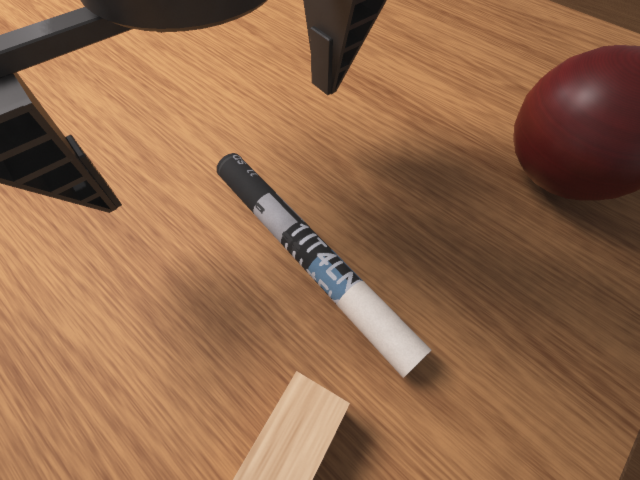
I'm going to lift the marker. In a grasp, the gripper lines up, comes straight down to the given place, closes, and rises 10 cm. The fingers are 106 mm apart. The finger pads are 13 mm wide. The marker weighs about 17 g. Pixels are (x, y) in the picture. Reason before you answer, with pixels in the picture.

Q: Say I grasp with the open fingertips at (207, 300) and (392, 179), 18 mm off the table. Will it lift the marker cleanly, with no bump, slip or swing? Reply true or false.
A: Way in: clear.
Between the pads: nothing. They close 2 mm short of it.
Answer: false
